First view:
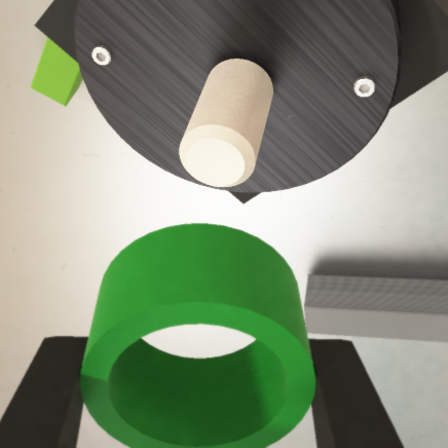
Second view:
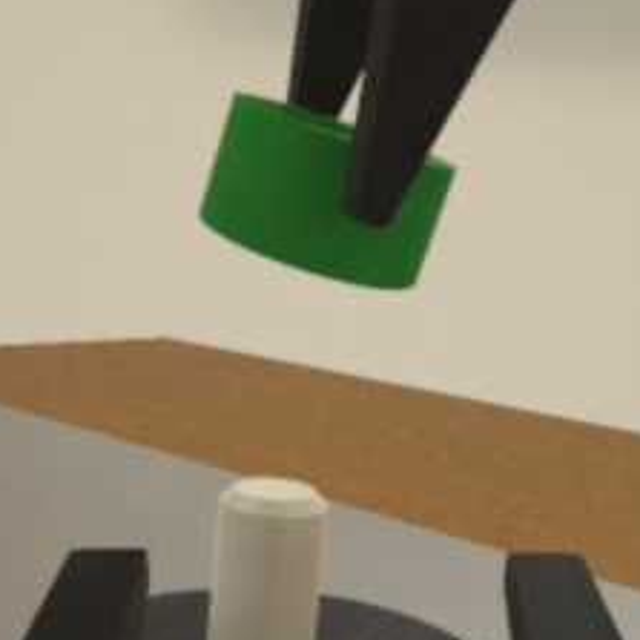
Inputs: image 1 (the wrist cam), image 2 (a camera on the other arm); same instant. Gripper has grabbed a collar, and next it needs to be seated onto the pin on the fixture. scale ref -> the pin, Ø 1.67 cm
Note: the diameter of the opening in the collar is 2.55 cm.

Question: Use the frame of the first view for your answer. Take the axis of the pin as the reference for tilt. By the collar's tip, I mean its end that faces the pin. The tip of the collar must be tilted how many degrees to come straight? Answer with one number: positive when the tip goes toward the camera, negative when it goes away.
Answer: +12°
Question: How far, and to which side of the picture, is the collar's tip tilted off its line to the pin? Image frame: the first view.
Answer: 10° to the left
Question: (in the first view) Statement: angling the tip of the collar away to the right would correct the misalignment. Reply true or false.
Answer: true
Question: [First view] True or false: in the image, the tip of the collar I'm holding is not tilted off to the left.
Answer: False
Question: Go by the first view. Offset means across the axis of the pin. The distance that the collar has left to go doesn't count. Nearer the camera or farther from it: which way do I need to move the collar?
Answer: Farther from it.
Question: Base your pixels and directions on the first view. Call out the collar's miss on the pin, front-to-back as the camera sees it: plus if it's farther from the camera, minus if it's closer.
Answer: -1.2 mm
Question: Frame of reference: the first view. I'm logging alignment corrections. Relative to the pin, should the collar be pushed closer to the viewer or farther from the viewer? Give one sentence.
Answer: It should be pushed farther from the viewer.
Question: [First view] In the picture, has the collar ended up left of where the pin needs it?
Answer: No
